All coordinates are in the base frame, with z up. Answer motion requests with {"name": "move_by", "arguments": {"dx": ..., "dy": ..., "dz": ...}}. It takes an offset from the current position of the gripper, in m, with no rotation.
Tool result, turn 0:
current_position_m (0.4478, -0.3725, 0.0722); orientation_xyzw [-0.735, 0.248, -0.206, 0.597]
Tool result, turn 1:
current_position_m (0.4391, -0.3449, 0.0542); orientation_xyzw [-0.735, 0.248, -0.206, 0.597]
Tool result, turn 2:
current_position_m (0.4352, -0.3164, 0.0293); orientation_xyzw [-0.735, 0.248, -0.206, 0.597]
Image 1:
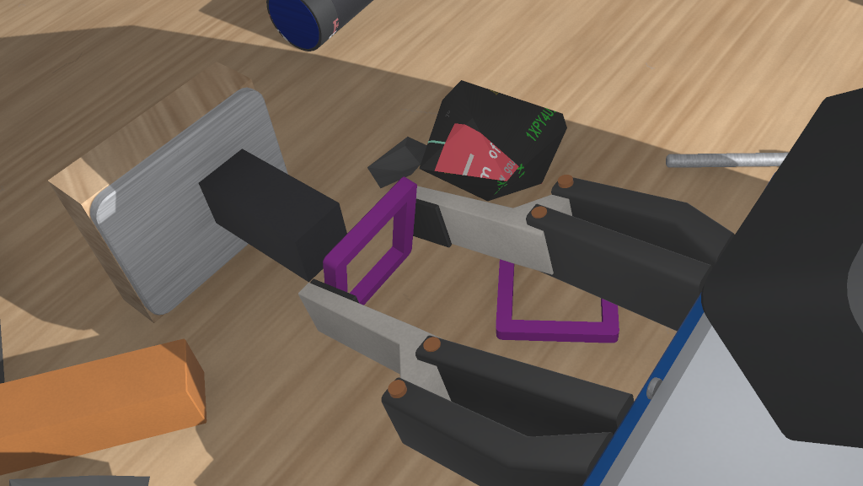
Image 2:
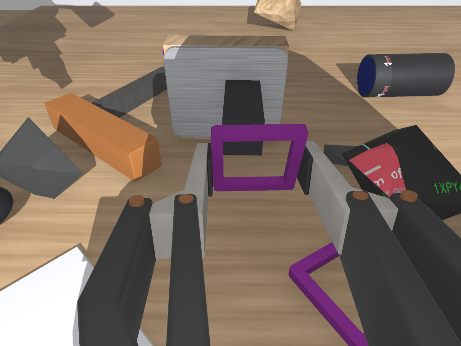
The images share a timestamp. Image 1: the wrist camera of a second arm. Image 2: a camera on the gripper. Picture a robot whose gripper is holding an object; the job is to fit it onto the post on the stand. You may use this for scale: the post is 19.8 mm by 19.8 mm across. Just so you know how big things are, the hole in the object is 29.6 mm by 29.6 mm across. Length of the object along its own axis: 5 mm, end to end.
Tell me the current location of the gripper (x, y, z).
(0.4352, -0.3164, 0.0293)
